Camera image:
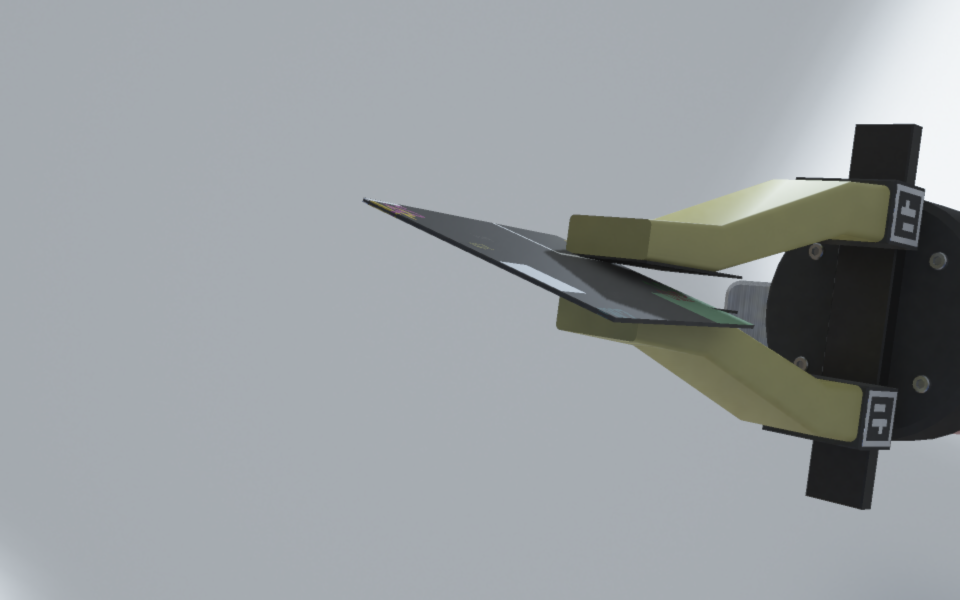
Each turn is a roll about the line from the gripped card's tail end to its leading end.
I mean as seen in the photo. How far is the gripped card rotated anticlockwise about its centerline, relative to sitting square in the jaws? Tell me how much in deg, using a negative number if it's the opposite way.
-17
